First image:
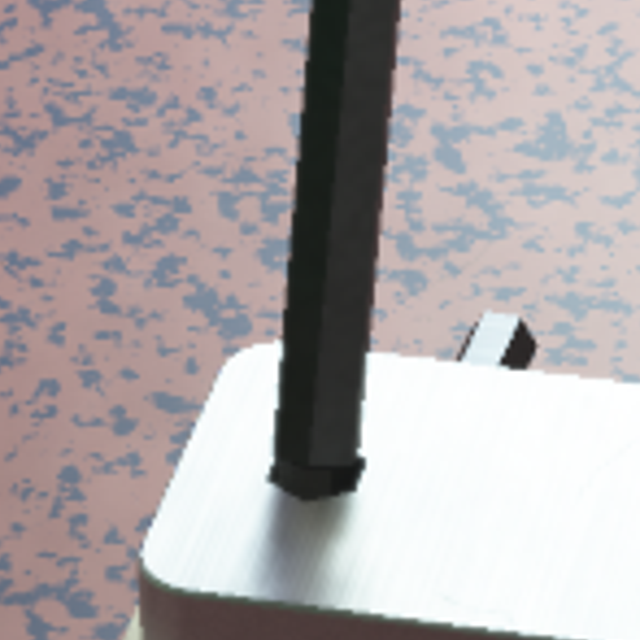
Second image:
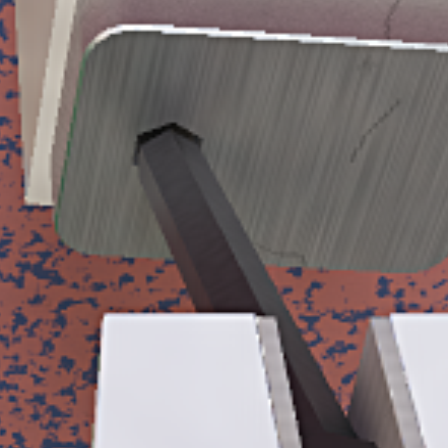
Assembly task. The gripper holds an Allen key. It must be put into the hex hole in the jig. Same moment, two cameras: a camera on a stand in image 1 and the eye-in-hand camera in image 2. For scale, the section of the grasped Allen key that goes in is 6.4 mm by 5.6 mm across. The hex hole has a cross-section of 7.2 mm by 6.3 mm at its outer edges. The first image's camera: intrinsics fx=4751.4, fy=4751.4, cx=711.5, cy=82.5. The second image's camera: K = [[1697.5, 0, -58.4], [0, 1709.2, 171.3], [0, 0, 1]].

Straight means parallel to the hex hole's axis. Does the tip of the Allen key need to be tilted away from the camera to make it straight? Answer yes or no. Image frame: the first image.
yes
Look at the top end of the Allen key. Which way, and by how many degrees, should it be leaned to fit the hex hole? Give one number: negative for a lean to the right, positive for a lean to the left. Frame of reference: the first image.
+6°
